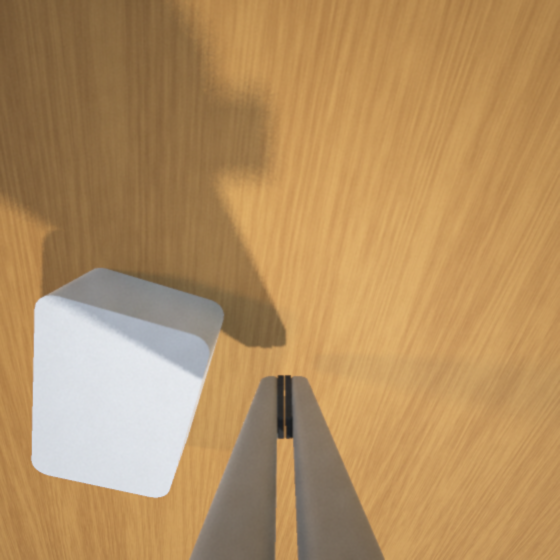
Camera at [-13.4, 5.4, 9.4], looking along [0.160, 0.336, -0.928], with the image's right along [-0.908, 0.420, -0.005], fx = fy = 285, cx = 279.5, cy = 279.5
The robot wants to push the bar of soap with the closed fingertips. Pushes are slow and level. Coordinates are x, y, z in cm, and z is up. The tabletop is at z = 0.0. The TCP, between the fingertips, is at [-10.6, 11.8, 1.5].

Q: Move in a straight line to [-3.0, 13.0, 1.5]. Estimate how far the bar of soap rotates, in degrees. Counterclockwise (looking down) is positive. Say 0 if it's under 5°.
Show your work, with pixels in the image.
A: The push goes from [284, 383] to [127, 465].
In the image, it goes mostly left.
The center of mass is at [129, 388]. Projected to the push's height, it's at [124, 396].
The push's line passes below the center of mass.
Pushing left, below the center of mass, turns it clockwise.
Answer: -27

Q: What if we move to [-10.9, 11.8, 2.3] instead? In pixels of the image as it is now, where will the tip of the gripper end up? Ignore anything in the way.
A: [294, 396]

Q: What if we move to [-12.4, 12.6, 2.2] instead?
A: [345, 398]
